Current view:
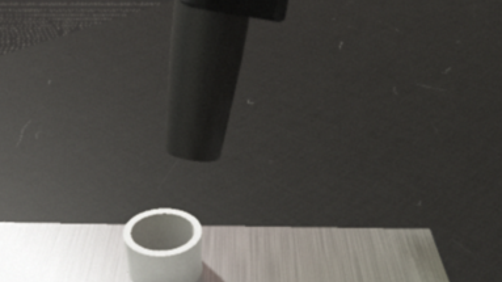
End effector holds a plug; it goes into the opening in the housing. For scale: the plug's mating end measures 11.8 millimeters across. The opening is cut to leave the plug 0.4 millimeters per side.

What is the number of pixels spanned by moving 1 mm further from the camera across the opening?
3.1
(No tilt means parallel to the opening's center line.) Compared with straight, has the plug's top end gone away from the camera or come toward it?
Away
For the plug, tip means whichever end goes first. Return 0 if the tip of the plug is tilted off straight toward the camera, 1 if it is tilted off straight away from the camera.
0
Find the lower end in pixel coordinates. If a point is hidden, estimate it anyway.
[192, 153]
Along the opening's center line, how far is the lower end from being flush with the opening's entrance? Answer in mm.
18 mm
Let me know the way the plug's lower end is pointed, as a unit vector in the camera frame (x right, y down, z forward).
[-0.17, 0.89, 0.43]
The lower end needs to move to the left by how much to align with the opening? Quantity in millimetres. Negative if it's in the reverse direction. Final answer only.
6
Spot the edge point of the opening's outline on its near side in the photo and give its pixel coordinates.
[163, 251]
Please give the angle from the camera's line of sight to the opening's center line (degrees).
54
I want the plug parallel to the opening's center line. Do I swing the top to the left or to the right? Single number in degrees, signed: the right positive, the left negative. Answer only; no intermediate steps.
-10
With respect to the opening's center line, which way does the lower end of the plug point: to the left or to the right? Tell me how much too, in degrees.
10 deg left
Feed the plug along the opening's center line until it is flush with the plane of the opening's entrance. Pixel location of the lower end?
[195, 236]
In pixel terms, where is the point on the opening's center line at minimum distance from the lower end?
[156, 148]
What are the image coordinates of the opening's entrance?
[162, 231]
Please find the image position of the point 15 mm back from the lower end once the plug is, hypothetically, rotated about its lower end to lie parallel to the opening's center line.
[189, 68]
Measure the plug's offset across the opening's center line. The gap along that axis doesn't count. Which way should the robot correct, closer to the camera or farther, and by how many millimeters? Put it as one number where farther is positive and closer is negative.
+2 mm
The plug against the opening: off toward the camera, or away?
toward the camera
